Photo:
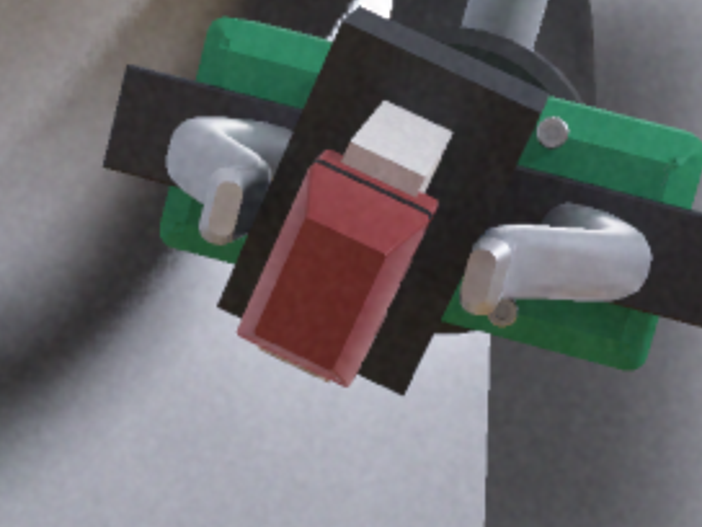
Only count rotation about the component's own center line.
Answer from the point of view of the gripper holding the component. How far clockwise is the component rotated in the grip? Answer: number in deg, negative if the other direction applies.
-11

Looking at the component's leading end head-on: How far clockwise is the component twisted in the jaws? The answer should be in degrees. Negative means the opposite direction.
11

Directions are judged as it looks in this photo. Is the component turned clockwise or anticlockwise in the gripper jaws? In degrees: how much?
Clockwise, 11 deg
